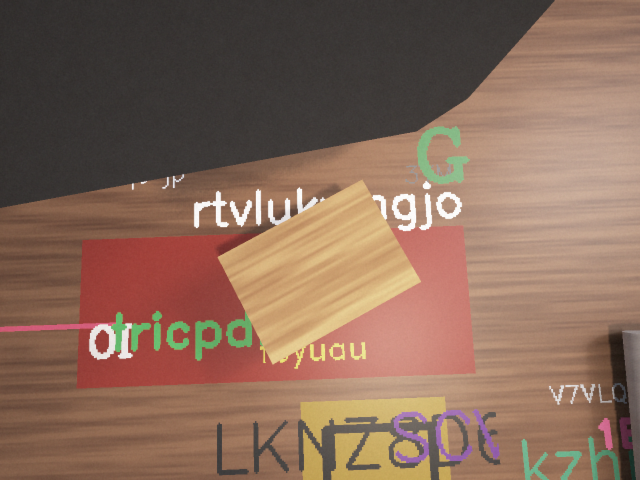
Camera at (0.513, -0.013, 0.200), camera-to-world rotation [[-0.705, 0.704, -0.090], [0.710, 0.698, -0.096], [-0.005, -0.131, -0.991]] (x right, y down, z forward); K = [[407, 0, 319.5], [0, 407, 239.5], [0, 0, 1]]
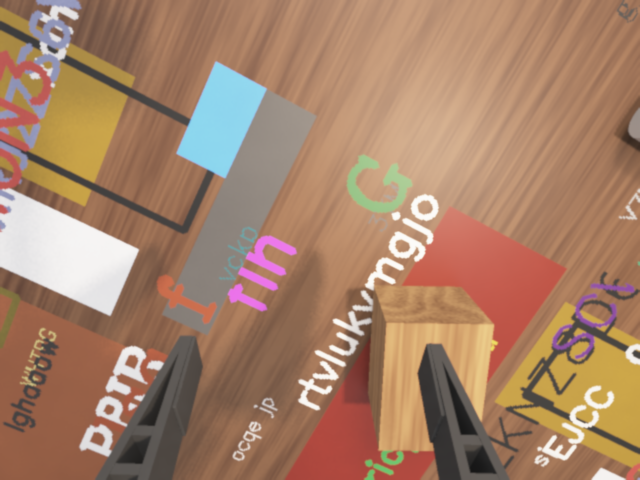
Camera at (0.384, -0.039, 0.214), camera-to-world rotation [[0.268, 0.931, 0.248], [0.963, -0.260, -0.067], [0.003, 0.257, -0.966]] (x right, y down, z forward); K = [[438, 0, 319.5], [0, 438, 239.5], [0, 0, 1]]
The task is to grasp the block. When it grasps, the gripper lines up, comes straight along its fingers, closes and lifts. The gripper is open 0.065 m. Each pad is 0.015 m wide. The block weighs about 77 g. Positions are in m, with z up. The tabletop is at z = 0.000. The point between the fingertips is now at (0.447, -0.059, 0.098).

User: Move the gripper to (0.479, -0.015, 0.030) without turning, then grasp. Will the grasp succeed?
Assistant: Yes

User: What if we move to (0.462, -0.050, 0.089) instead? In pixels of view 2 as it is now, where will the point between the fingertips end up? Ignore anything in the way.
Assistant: (352, 374)

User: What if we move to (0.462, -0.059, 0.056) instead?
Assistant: (323, 334)
